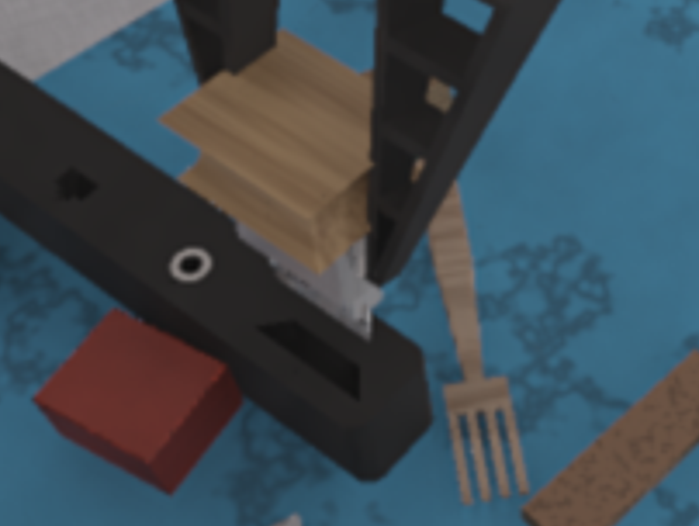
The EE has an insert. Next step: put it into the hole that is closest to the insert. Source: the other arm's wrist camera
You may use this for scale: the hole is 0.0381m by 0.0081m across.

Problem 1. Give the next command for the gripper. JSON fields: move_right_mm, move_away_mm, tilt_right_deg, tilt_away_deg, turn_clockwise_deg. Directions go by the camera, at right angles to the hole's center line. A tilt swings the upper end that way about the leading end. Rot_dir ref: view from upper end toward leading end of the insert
{"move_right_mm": -7.4, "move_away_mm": -8.3, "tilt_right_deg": -3, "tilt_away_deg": -2, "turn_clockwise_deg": 0}
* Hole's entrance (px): (316, 353)
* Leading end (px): (330, 302)
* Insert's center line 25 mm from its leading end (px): (318, 240)
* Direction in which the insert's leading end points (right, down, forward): [-0.04, 0.53, 0.85]
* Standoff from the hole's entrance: 9 mm
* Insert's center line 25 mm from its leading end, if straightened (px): (314, 243)
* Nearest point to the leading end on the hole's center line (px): (310, 335)
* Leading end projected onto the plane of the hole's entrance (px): (335, 320)
